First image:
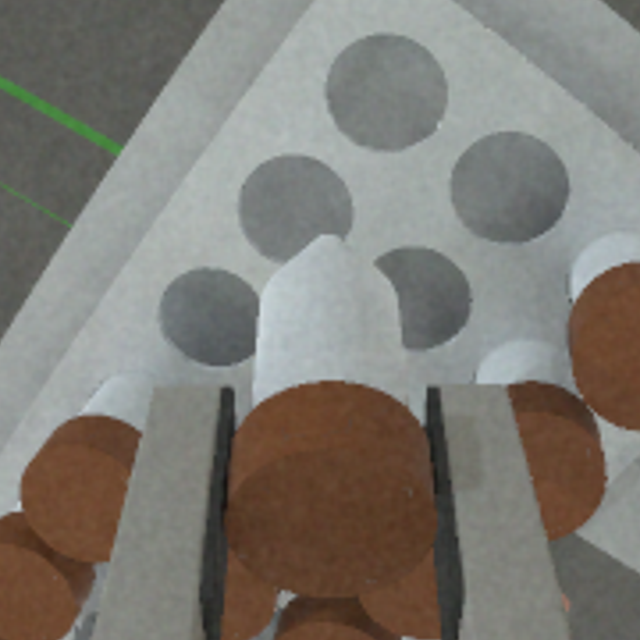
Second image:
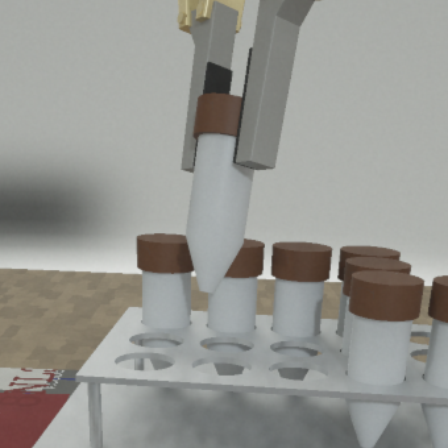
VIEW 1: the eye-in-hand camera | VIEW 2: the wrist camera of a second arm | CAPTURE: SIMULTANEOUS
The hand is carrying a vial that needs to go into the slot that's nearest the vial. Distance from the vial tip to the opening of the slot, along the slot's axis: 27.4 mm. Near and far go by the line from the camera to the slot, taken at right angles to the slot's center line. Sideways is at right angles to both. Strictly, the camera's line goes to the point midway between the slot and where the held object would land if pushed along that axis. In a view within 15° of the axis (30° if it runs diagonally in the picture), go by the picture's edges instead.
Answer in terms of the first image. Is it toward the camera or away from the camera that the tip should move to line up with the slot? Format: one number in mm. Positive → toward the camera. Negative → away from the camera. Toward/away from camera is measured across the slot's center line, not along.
-6.1
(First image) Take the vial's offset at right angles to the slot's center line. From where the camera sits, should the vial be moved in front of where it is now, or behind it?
behind
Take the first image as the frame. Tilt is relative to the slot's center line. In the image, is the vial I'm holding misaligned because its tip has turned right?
No
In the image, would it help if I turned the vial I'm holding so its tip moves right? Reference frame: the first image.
Yes
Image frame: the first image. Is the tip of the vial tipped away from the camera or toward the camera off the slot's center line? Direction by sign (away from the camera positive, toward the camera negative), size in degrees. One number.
-8.1
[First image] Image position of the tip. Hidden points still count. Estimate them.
x=328, y=247
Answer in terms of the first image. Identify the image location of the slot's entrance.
x=294, y=211
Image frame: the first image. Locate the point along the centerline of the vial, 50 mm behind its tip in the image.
x=330, y=429
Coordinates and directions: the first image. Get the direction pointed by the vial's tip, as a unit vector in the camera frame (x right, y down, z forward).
[0.02, -0.64, 0.76]
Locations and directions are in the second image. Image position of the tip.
x=206, y=292
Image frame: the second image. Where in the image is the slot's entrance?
x=221, y=365
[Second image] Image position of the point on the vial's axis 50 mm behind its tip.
x=225, y=159
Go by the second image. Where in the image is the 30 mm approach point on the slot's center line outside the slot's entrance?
x=224, y=290
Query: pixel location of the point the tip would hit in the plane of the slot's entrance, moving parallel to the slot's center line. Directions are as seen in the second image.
x=205, y=359
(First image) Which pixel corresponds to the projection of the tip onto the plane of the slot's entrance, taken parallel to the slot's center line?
x=347, y=206
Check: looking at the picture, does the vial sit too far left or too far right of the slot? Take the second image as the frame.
Too far left
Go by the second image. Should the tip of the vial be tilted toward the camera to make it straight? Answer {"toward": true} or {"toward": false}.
{"toward": false}
